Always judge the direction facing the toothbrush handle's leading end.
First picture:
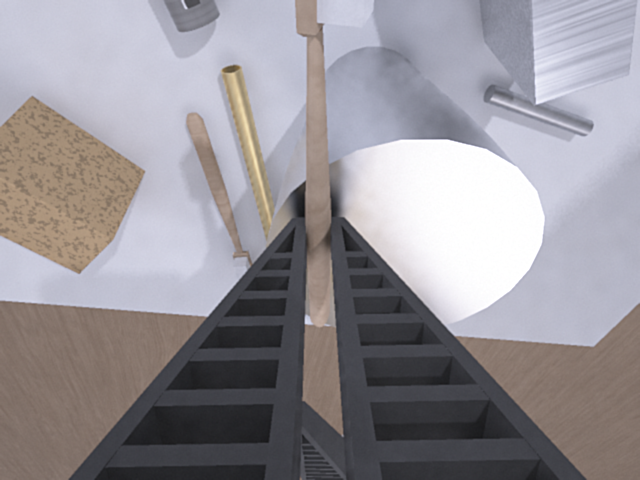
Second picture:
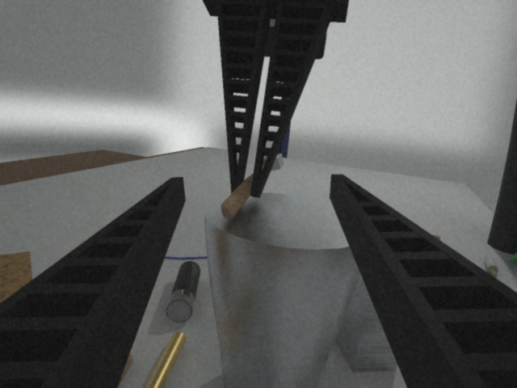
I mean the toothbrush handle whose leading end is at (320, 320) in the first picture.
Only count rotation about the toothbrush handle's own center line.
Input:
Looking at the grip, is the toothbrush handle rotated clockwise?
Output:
No
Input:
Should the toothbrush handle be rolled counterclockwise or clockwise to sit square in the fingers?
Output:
Clockwise
